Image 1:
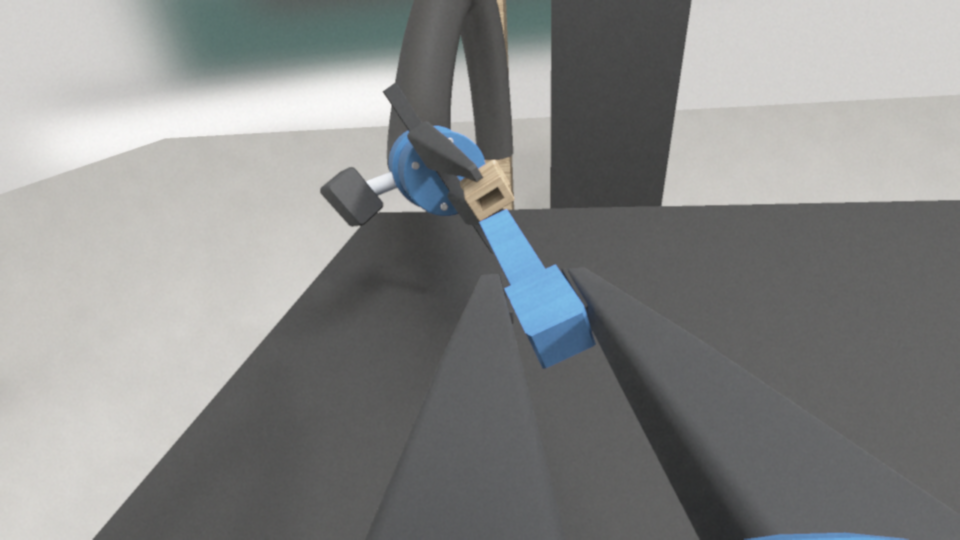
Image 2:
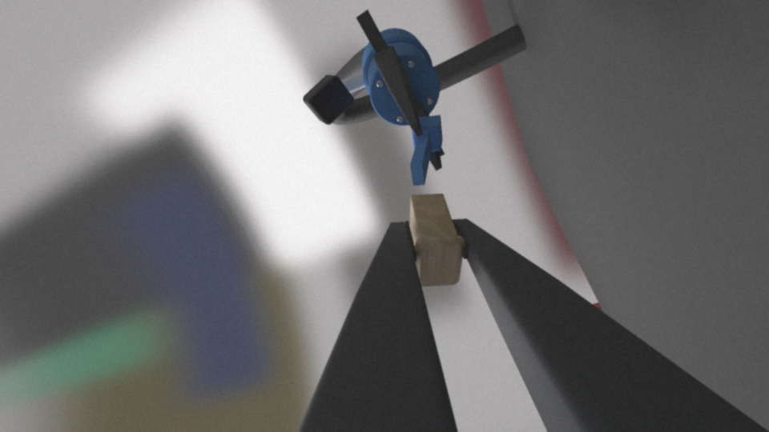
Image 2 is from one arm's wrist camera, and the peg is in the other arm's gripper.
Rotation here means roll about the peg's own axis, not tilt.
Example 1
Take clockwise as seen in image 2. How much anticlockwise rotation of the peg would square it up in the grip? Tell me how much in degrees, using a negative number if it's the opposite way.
+19
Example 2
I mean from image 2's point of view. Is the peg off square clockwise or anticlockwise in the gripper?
Clockwise
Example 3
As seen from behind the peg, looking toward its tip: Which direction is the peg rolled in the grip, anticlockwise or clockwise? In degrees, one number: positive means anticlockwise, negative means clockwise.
+19
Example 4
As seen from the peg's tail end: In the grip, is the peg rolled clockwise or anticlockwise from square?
Anticlockwise
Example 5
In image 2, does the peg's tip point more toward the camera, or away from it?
Toward
